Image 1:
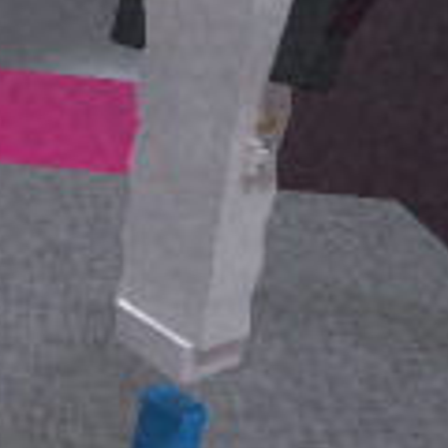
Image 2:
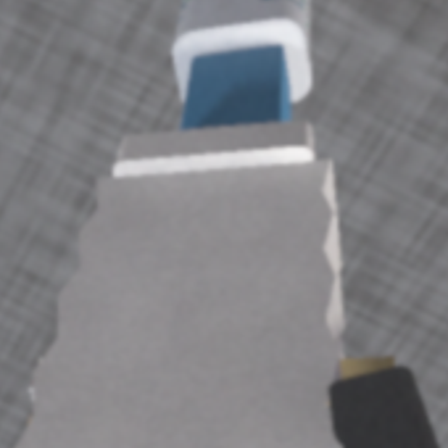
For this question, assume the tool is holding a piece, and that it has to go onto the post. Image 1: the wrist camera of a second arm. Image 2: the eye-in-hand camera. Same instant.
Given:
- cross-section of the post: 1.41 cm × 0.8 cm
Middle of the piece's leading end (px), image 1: [175, 350]
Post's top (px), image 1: [175, 394]
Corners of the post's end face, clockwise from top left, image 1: [147, 385], [166, 379], [205, 404], [185, 411]
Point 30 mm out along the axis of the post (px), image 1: [201, 275]
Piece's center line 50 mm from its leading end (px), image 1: [206, 126]
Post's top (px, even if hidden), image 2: [232, 170]
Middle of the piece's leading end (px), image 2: [222, 191]
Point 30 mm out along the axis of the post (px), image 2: [222, 288]
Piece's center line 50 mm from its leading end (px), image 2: [196, 398]
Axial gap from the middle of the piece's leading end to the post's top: 13 mm
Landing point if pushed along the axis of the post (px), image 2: [226, 146]
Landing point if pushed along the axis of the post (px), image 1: [165, 399]

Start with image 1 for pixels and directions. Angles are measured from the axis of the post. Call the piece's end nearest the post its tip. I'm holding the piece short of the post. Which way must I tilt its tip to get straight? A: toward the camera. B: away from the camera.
A

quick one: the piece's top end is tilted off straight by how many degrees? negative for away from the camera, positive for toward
+3°

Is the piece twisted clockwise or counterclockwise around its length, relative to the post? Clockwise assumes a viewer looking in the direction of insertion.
Clockwise

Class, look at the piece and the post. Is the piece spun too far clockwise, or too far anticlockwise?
clockwise

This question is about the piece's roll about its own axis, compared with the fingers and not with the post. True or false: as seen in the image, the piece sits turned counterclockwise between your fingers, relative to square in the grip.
False

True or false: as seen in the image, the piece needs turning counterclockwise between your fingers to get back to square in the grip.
True

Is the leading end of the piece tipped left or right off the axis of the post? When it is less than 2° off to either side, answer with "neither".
Right

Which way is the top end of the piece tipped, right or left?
It's tipped left.

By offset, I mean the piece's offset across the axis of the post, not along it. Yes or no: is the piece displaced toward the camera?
Yes

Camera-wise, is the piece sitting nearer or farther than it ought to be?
nearer

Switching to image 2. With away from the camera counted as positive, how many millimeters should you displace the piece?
3 mm

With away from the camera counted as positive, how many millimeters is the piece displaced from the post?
-3 mm
